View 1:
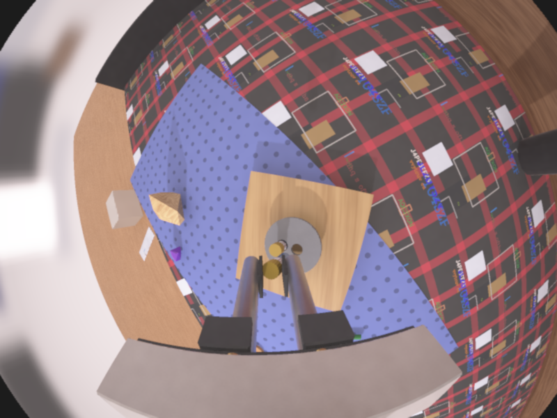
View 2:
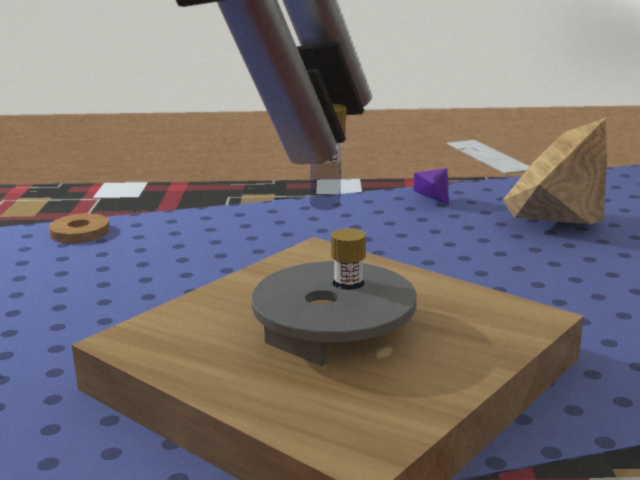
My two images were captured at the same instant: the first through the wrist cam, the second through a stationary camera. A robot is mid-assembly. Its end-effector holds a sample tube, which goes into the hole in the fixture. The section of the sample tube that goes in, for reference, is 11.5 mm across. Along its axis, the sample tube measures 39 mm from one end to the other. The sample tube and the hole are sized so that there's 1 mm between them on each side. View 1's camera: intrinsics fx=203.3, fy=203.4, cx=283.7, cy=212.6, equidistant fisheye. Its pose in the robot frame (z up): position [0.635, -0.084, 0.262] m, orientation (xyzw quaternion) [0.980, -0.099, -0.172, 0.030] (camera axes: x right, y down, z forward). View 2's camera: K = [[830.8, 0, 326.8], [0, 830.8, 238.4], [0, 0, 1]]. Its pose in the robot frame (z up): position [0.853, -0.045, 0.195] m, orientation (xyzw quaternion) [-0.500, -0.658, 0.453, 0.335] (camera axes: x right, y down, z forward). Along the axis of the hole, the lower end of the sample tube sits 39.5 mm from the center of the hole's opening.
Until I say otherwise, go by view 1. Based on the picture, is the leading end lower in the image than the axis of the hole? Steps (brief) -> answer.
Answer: Leading end at (285, 258), hole at (296, 249)
Gap along the axis ≈ 39.5 mm
Pushed straight in, it lands at (296, 247)
Its miss has a component of 1.9 px toward the top of the picture
Scale that way ≈ 0.86 px/mm
Offset = 1.9 / 0.86 = 2.2 mm
So: no
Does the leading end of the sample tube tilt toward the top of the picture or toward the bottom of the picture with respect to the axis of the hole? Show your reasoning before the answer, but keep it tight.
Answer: Leading end at (285, 258)
30 mm back along its center line: (274, 267)
If it were straight, that would be at (272, 269)
The difference has a component of 1.8 px toward the top of the picture
At about 1.16 px/mm, that's 1.8 / 1.16 = 1.6 mm
Its back end leans asin(1.6 / 30) = 3° that way, so its leading end points toward the bottom of the picture
So: down
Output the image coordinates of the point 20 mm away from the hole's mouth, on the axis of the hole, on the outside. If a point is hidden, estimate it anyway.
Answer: (291, 254)
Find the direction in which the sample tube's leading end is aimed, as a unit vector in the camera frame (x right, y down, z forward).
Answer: [0.30, -0.04, 0.95]
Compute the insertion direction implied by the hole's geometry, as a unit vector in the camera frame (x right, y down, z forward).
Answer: [0.33, -0.09, 0.94]
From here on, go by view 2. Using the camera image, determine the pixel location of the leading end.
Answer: (325, 205)
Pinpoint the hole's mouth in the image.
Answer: (321, 297)
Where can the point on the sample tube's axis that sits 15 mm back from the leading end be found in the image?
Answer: (325, 168)
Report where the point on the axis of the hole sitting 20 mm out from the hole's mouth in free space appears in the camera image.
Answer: (320, 251)
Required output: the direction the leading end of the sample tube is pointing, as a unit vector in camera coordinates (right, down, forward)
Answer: [-0.02, 0.91, 0.41]
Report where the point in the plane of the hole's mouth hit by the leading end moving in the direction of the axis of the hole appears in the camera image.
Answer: (326, 298)
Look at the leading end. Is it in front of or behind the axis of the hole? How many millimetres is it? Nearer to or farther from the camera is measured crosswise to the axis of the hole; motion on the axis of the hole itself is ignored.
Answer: in front, 1.0 mm
